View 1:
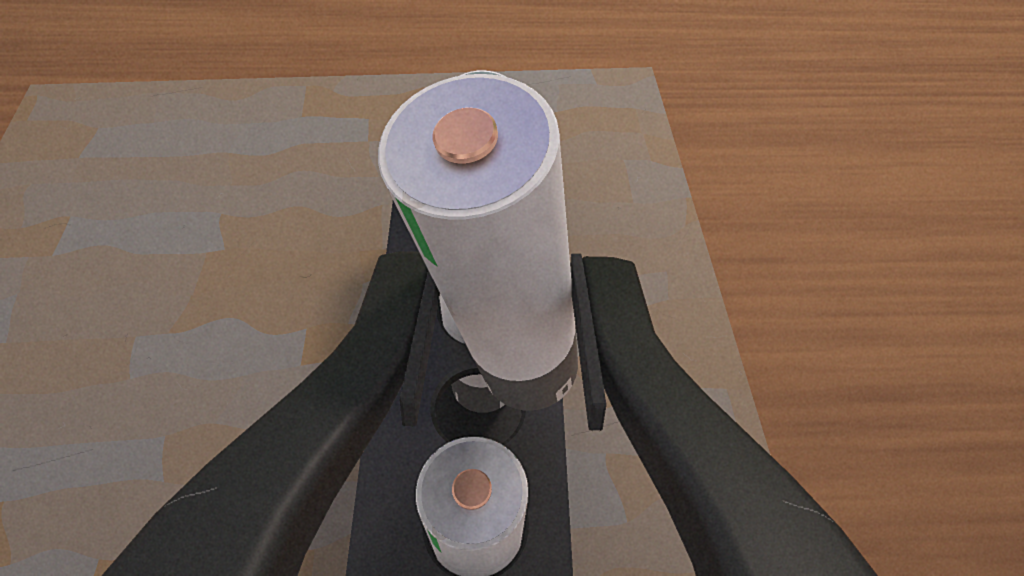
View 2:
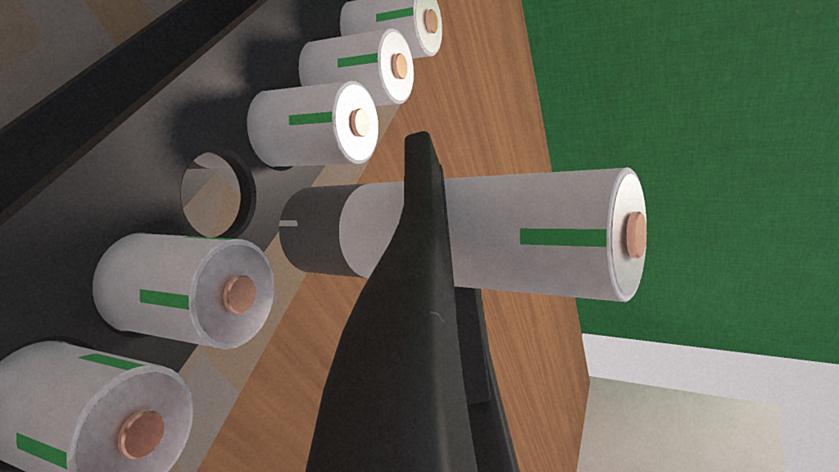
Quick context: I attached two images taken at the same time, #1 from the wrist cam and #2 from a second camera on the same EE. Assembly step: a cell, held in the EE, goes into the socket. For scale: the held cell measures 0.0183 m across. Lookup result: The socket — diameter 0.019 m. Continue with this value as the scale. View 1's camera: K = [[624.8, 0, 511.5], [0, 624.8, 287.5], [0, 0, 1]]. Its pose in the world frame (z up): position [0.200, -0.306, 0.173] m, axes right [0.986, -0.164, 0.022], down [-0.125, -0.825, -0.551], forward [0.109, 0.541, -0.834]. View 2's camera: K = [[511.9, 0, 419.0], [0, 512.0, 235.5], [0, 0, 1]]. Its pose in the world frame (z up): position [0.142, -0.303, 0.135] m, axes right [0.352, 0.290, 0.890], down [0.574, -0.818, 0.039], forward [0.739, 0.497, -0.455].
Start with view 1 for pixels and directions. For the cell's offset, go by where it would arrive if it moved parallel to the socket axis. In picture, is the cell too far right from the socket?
Yes

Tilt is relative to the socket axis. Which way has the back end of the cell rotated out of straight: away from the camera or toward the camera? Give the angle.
Toward the camera, 6.6°

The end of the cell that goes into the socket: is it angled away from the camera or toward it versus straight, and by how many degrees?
Away from the camera, 6.6°

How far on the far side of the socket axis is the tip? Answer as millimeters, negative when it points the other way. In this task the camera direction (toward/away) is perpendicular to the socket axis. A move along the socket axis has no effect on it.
0.8
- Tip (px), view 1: (530, 364)
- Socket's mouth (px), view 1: (478, 405)
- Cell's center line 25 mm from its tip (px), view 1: (514, 309)
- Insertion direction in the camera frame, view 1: [-0.02, 0.55, 0.83]
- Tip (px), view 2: (313, 230)
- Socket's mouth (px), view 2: (221, 195)
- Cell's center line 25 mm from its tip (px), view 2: (403, 231)
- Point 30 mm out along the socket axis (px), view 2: (334, 195)
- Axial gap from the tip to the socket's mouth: 19.0 mm
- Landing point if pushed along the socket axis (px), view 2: (247, 227)
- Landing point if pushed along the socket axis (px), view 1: (526, 403)

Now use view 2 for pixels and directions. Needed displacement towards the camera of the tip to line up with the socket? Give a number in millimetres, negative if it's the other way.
7.6
